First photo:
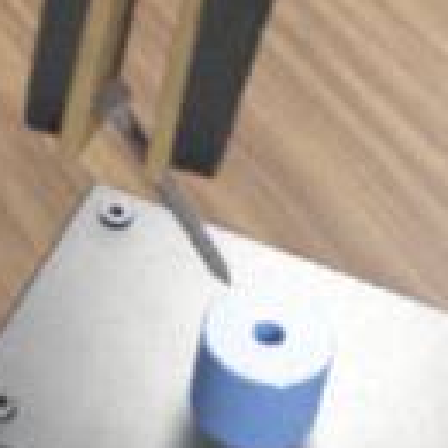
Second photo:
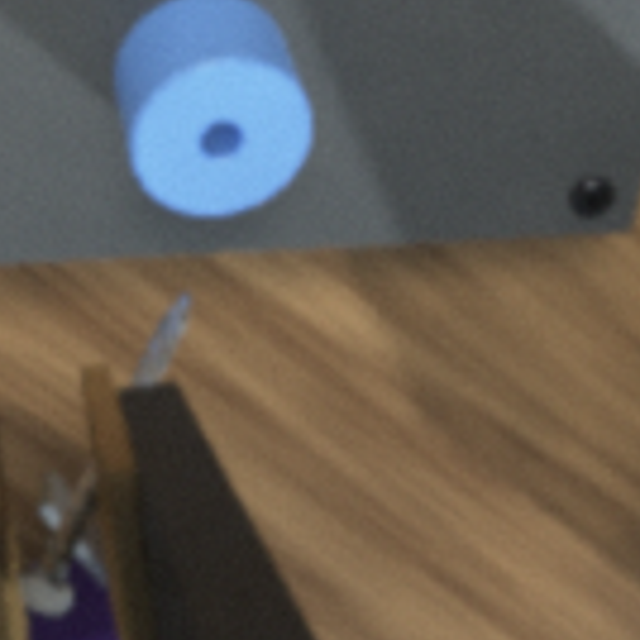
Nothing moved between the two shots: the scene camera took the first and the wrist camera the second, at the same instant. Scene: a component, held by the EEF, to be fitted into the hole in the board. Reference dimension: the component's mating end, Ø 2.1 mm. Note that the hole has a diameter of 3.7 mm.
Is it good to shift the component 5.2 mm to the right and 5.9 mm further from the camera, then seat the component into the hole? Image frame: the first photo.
No. Tilt the component's rear end 30° to the right and 9° further from the camera, pivoting on its tip. Then make that move, and push it straight in.
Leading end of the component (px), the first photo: (231, 287)
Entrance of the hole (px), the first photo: (269, 333)
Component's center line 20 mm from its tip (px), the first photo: (156, 171)
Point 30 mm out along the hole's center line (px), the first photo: (313, 143)
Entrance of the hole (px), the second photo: (220, 141)
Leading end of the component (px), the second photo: (189, 291)
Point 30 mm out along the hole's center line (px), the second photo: (286, 360)
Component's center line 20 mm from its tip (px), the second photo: (98, 474)
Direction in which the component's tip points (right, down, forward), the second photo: [0.43, -0.77, 0.48]
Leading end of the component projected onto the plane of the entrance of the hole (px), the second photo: (169, 210)
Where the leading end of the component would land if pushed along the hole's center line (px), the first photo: (215, 360)

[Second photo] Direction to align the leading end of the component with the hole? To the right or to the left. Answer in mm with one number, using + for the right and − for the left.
5.8

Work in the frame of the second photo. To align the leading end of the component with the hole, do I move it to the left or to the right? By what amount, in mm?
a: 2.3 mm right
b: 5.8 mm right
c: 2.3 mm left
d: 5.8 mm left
b

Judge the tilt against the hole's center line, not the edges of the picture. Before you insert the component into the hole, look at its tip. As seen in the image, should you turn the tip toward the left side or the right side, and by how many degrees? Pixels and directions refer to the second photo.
The left side, 31 degrees

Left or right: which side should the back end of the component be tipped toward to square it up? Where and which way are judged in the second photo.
Right

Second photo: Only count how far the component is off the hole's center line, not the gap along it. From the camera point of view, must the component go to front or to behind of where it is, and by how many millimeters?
To front, 5.3 mm

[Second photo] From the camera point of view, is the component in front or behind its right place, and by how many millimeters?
Behind, 5.3 mm
